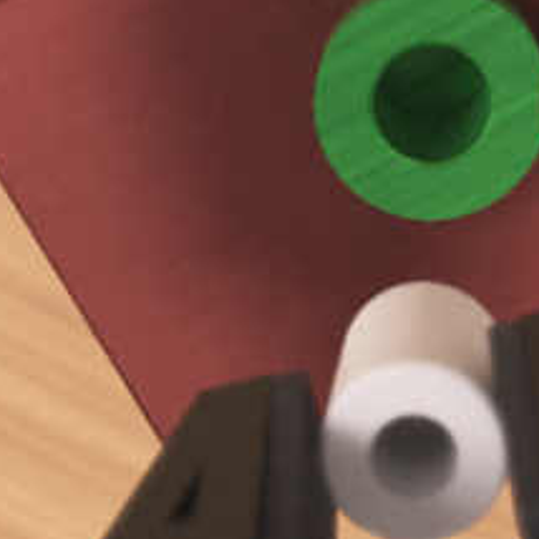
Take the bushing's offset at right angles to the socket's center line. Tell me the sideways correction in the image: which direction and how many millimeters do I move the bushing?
Right, 0.6 mm
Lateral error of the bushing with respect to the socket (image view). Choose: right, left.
Left
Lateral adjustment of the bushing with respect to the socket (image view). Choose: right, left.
Right
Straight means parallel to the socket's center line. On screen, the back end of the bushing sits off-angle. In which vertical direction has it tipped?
Up
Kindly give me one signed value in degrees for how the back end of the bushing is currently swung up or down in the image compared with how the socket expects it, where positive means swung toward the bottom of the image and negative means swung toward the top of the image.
-4°
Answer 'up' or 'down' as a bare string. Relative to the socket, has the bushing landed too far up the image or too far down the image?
down
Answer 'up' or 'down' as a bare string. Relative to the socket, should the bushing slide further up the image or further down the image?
up
